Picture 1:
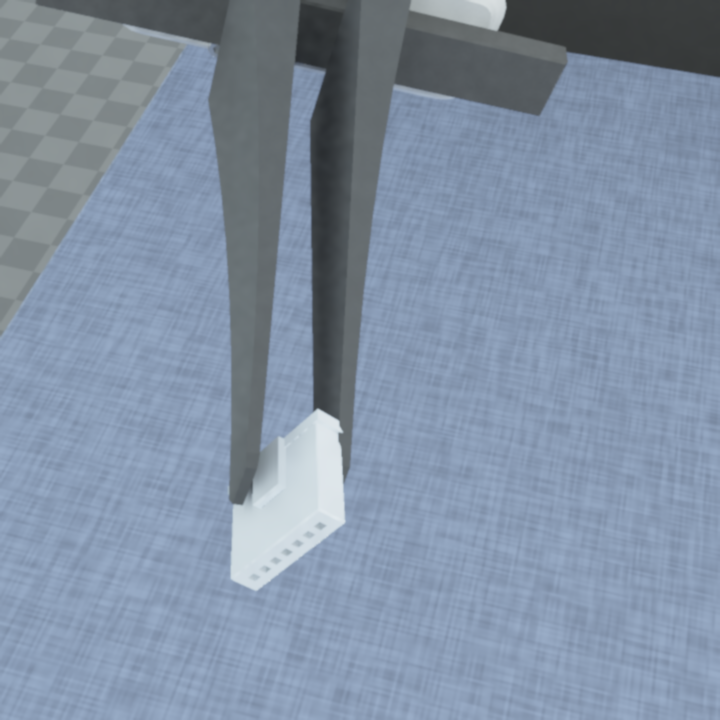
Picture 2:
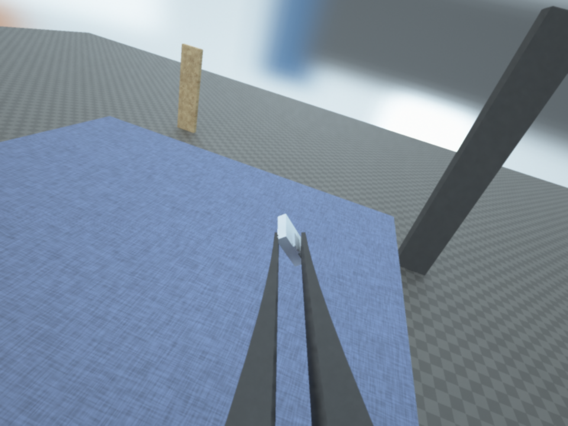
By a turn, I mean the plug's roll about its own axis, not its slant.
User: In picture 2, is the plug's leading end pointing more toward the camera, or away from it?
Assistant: away
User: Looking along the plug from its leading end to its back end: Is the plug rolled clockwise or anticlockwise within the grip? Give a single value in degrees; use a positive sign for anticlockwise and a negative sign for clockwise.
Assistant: -26
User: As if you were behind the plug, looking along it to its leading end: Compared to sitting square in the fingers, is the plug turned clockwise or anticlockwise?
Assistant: anticlockwise
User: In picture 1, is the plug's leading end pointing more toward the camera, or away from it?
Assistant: toward
